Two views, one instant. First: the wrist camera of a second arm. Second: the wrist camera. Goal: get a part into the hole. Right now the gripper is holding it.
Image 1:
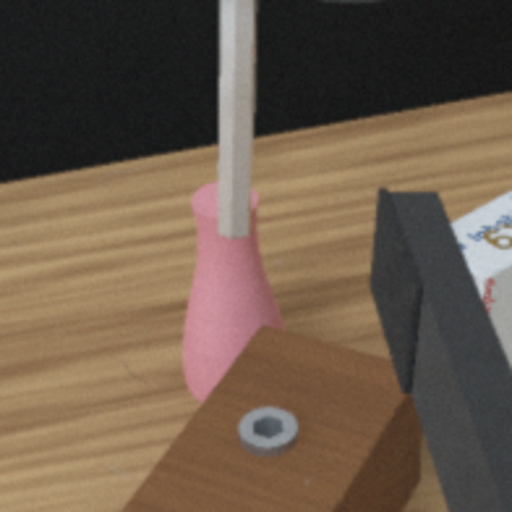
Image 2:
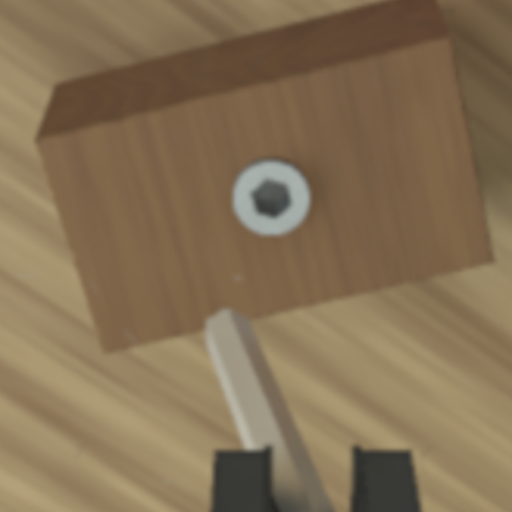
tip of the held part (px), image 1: x=234, y=232
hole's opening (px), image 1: x=268, y=427
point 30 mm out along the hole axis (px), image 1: x=262, y=311
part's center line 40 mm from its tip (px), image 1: x=238, y=23
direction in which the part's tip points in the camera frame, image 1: [0.02, 0.88, 0.47]
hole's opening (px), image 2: x=271, y=198
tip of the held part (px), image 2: x=226, y=329
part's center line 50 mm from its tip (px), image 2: x=295, y=495
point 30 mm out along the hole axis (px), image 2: x=273, y=268
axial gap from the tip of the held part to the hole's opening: 52.3 mm
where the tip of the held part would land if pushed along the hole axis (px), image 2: x=231, y=198
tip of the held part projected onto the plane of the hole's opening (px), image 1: x=247, y=443
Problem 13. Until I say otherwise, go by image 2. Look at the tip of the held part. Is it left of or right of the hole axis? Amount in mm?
left, 6.3 mm
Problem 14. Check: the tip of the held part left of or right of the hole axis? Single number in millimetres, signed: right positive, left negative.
-6.3
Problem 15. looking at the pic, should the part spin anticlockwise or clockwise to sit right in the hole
anticlockwise
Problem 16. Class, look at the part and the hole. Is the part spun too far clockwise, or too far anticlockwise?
clockwise
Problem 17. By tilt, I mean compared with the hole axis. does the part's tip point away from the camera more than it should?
yes
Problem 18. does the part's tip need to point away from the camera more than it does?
no
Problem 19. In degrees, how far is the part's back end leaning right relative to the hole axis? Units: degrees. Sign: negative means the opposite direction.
+9
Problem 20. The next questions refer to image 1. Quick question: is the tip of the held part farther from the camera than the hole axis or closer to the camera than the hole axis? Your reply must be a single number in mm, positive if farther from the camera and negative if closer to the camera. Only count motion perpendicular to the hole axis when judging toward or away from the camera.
-4.6
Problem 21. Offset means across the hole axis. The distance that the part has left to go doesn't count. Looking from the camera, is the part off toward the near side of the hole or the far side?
Near side
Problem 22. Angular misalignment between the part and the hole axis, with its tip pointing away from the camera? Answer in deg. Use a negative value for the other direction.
-9
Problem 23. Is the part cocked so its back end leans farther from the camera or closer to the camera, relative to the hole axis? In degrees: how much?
farther, 9 degrees
